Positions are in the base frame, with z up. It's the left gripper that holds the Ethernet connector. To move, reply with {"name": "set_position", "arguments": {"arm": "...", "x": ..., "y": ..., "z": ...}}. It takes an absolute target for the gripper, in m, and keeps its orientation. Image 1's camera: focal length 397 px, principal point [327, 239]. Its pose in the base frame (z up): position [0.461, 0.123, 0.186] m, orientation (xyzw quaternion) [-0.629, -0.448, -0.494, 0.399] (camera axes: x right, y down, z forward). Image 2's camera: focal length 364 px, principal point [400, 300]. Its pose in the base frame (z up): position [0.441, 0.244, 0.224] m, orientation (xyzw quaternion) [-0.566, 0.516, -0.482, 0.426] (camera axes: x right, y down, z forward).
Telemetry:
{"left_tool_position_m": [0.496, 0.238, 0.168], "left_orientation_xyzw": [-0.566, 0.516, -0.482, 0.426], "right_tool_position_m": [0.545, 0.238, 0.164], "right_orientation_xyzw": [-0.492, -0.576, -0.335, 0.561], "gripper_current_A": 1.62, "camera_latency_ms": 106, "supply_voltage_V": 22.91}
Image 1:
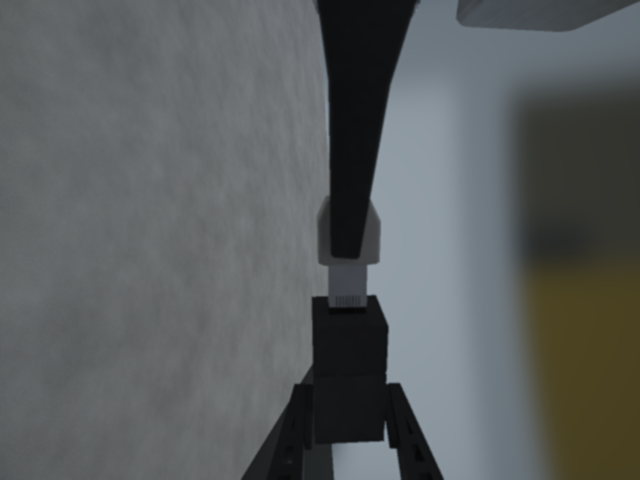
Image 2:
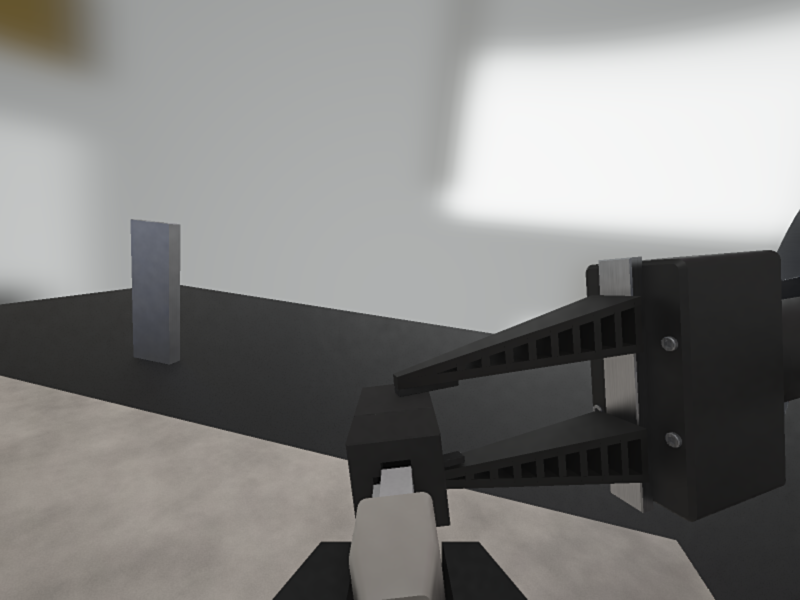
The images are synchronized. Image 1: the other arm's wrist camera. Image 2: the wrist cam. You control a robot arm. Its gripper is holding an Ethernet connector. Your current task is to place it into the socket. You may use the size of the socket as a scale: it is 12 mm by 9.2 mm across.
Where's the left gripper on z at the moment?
0.168 m

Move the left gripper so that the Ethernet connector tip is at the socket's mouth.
{"name": "set_position", "arguments": {"arm": "left", "x": 0.498, "y": 0.238, "z": 0.168}}
